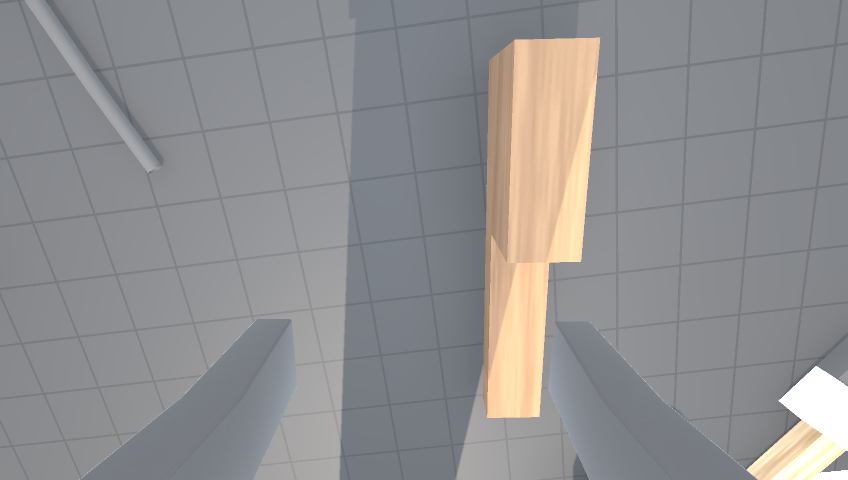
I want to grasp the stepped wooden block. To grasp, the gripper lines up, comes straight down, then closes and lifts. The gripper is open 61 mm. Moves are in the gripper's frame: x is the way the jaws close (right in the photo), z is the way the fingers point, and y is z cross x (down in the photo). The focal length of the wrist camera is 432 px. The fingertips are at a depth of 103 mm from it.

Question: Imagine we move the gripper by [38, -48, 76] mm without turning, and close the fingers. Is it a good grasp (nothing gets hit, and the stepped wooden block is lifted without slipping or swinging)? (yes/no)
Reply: yes

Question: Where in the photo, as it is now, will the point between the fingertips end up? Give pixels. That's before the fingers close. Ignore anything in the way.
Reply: [525, 133]
